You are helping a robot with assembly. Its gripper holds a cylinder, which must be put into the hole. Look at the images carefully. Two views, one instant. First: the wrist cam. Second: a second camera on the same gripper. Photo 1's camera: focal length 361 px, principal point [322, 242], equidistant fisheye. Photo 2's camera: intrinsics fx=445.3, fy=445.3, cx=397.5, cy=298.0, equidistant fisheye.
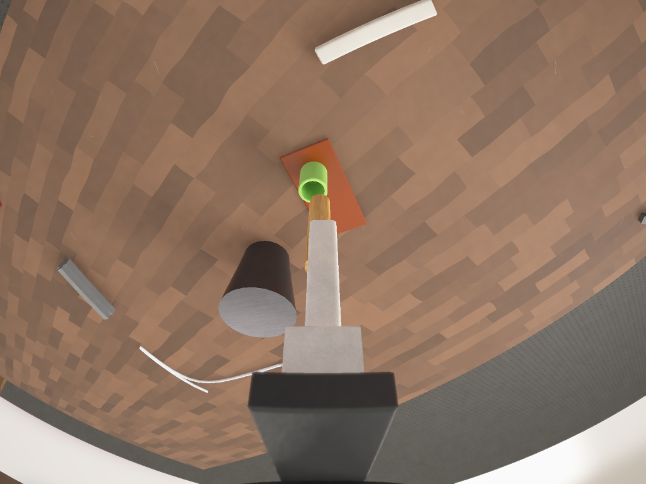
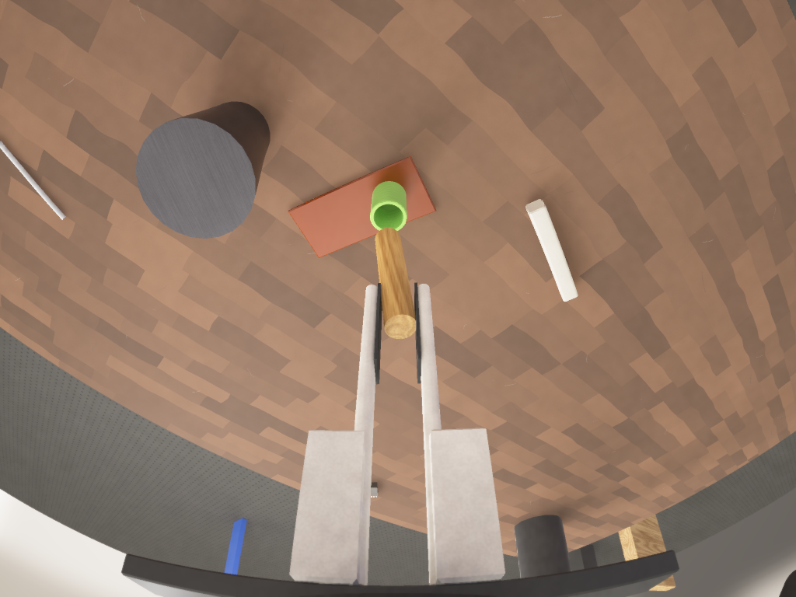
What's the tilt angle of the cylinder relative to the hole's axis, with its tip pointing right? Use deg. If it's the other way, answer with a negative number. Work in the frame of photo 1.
0.6
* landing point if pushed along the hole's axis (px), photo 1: [319, 191]
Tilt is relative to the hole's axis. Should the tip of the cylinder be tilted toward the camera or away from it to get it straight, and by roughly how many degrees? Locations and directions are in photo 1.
Toward the camera, 5.4°
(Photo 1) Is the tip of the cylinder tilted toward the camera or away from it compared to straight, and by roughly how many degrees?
Away from the camera, 5.4°
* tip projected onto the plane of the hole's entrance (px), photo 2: [388, 225]
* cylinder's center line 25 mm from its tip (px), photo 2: [392, 270]
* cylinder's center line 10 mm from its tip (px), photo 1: [319, 211]
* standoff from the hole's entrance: 12.5 mm
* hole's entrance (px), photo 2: [388, 217]
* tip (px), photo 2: [387, 238]
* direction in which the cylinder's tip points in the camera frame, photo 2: [-0.09, -0.62, 0.78]
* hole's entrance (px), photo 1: [312, 191]
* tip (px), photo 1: [319, 202]
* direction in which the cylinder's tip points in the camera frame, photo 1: [0.01, -0.56, 0.83]
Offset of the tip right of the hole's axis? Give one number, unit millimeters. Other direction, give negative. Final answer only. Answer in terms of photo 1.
4.2
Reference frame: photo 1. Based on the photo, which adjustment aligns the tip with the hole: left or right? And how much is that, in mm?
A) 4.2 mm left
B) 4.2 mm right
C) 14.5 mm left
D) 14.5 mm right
A
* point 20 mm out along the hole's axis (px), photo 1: [312, 209]
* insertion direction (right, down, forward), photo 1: [0.00, -0.63, 0.77]
